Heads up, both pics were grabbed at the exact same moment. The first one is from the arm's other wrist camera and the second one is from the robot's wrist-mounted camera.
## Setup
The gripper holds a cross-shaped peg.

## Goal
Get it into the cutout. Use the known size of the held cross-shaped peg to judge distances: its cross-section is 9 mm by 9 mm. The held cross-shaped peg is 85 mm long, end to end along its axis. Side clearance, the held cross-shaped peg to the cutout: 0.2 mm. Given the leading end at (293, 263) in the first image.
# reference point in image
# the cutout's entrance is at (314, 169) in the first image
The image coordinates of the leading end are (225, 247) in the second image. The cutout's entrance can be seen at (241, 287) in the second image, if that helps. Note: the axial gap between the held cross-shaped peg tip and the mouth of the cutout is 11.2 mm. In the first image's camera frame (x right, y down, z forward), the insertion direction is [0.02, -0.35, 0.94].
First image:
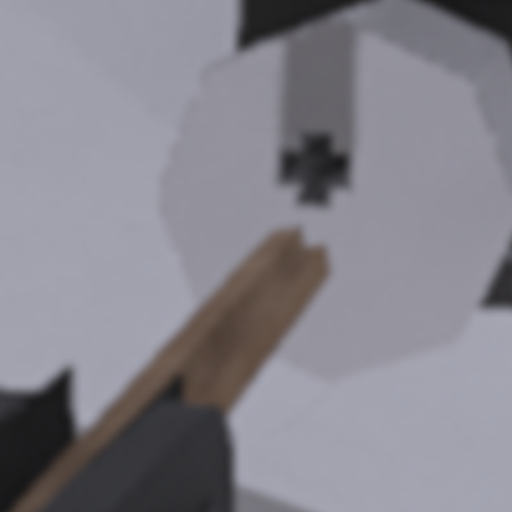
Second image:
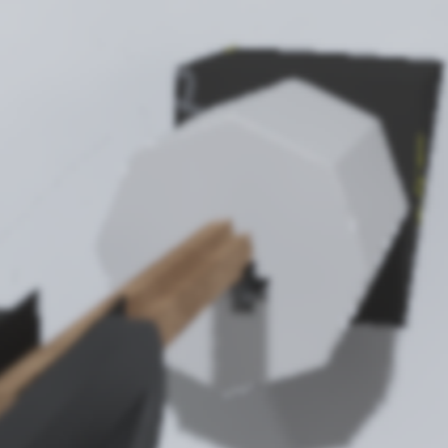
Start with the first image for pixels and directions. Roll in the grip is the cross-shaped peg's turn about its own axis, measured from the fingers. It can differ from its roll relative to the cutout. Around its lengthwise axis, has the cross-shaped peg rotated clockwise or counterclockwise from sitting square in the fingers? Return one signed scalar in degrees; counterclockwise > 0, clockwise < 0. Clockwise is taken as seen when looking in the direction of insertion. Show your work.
Across its leading end, its midline runs from (286, 228) to (300, 298)
Square in the fingers, that would run from (293, 227) to (293, 298)
So it's rolled about 12° counterclockwise
=> +12
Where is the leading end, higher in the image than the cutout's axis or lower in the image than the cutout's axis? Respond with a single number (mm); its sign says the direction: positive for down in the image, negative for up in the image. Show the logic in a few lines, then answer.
Leading end at (293, 263), cutout at (314, 169)
Gap along the axis ≈ 11.2 mm
Pushed straight in, it lands at (311, 243)
Its miss has a component of 74.3 px down in the image
Scale that way ≈ 7.69 px/mm
Offset = 74.3 / 7.69 = 9.7 mm
=> +9.7
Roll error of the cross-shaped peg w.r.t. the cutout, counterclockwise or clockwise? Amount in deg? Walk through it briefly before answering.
Across its leading end, its midline runs from (286, 228) to (300, 298)
Matched to the cutout, that would run from (293, 227) to (293, 298)
So it's rolled about 12° counterclockwise
=> Counterclockwise, 12°
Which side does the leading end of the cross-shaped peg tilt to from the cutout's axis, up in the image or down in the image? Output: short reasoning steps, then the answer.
Leading end at (293, 263)
30 mm back along its center line: (228, 342)
If it were straight, that would be at (233, 329)
The difference has a component of 12.3 px down in the image
At about 9.3 px/mm, that's 12.3 / 9.3 = 1.3 mm
Its rear end leans asin(1.3 / 30) = 2° that way, so its leading end points up in the image
=> Up
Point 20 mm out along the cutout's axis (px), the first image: (279, 199)
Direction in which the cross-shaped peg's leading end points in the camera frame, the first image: [0.04, -0.39, 0.92]
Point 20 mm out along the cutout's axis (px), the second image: (209, 324)
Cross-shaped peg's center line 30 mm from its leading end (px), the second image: (170, 294)
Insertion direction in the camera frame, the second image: [0.09, -0.33, 0.94]
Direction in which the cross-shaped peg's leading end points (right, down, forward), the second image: [0.07, -0.29, 0.95]
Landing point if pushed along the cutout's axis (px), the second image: (243, 231)
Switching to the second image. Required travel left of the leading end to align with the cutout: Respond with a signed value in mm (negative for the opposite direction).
+0.8
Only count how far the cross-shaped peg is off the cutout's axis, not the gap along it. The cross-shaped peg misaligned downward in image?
No
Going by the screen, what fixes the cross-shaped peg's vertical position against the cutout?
Bring it lower
